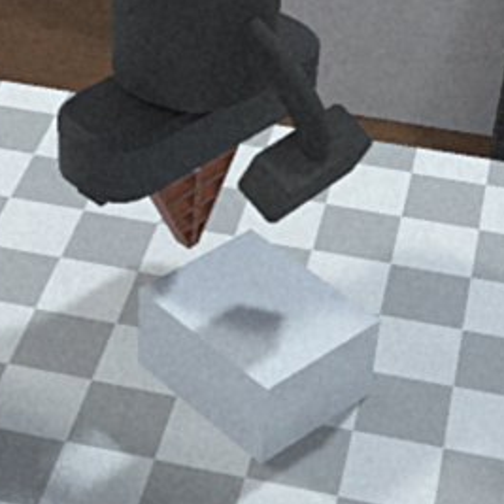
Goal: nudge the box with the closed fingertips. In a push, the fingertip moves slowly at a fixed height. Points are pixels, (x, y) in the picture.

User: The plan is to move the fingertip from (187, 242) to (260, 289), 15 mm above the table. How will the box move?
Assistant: It slides, and turns clockwise by about 10° (seen from above).

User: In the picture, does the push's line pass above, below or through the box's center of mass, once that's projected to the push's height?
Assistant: Above it

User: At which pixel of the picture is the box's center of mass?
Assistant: (255, 341)

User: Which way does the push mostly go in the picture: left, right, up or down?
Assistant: right
